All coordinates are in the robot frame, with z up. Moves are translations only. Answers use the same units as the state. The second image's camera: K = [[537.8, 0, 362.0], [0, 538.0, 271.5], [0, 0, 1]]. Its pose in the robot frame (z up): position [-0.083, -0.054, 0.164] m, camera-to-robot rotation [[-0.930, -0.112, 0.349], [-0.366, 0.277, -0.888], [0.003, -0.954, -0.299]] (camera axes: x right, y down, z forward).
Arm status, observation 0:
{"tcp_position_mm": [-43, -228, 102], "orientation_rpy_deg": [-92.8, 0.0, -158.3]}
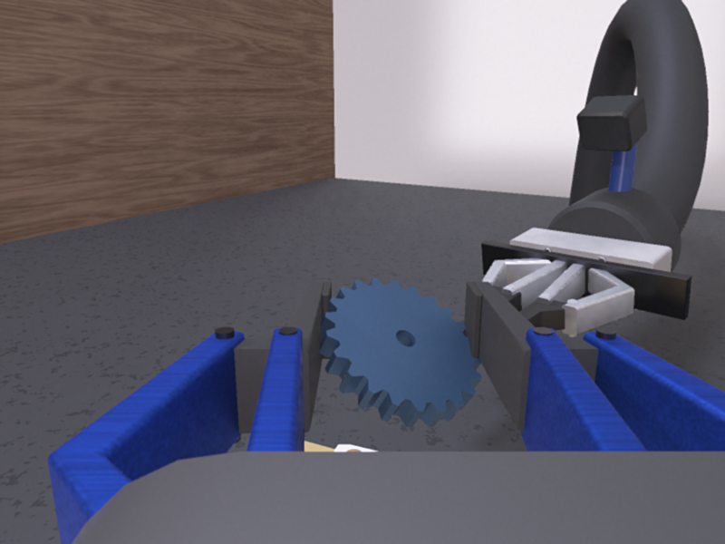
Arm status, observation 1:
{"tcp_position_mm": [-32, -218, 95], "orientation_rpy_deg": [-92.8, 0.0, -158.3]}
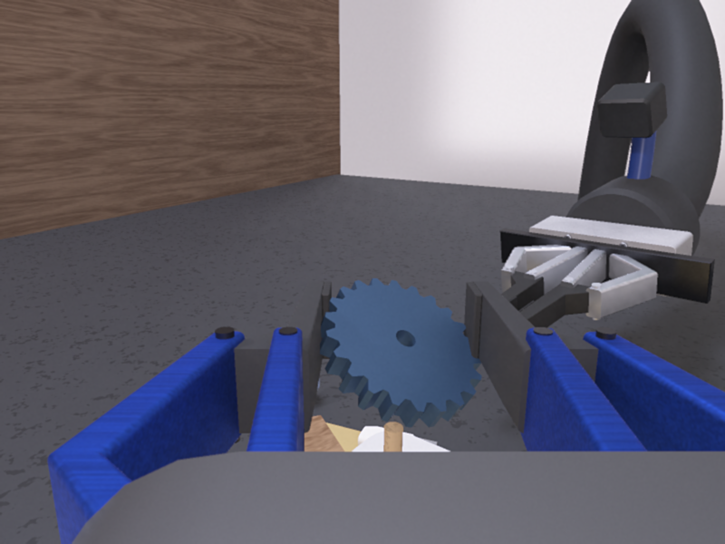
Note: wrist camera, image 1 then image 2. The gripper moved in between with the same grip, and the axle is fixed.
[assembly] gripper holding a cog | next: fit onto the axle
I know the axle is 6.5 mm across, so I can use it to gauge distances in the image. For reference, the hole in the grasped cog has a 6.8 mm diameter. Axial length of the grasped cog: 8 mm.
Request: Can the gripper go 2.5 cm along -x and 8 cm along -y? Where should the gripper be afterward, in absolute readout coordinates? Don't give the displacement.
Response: [-57, -298, 95]

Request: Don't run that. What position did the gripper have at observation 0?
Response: [-43, -228, 102]

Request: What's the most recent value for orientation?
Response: [-92.8, 0.0, -158.3]

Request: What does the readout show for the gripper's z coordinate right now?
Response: 95 mm
